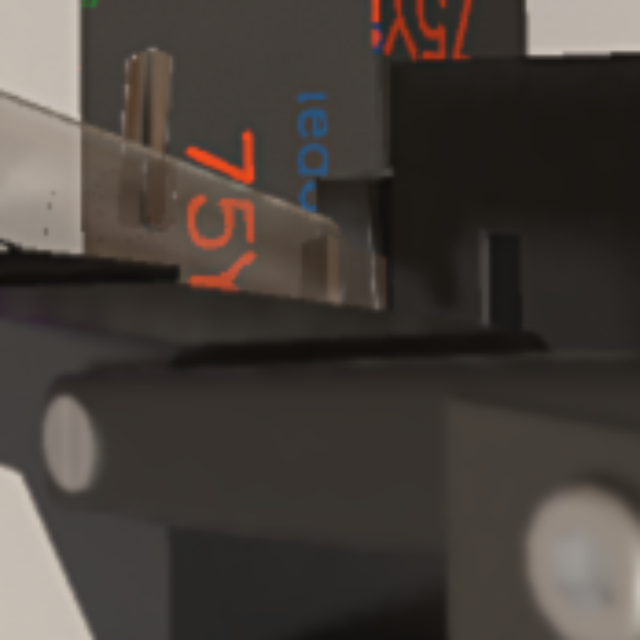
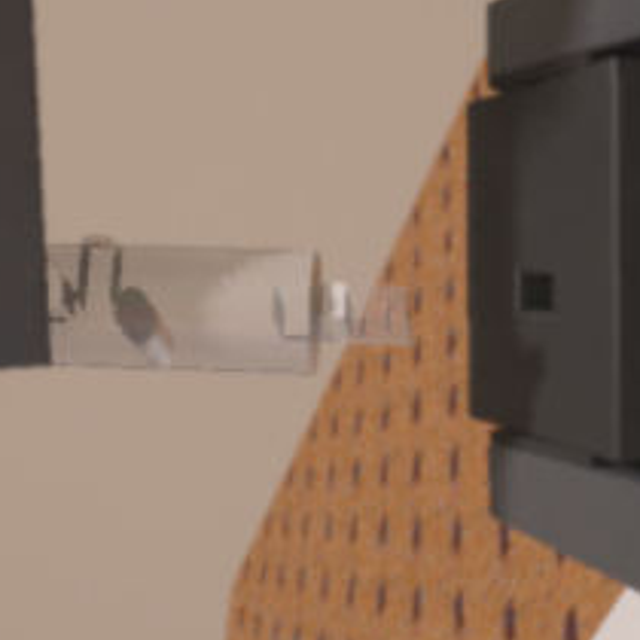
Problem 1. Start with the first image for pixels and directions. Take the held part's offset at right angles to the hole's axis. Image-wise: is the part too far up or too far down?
Too far down

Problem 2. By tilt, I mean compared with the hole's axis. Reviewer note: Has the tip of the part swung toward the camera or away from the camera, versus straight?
The tip has swung 3.7° away from the camera.

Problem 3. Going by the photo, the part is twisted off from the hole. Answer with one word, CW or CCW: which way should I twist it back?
CW

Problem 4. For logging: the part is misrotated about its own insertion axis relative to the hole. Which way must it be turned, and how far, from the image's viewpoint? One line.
clockwise 17.1 degrees

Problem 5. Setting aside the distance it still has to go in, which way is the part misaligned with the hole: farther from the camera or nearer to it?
Farther

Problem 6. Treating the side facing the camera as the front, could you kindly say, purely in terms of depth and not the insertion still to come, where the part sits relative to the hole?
Behind it

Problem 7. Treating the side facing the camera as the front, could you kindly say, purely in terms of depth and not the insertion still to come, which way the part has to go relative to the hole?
Toward the front

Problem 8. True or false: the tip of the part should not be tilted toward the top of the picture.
False

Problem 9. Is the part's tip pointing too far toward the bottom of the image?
Yes

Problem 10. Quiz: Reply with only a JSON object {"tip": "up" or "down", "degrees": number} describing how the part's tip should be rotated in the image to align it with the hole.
{"tip": "up", "degrees": 18.3}
